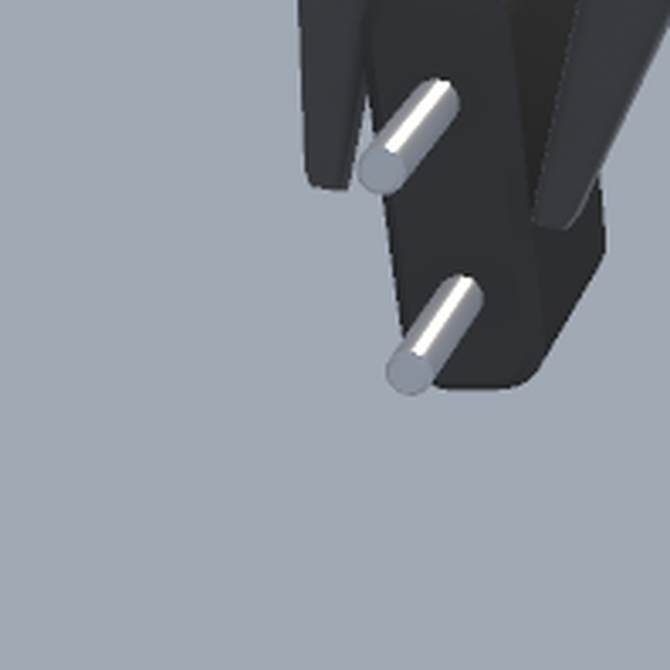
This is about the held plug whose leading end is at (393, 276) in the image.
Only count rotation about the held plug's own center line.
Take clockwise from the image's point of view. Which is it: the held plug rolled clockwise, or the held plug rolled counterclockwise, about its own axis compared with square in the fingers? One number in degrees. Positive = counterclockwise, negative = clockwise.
+15.4

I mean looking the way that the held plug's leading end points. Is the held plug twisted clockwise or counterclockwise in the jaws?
clockwise

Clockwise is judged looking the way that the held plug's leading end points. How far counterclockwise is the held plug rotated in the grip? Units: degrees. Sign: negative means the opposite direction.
-15.4

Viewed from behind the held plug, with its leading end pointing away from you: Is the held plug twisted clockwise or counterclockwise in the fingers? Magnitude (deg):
clockwise, 15.4 degrees
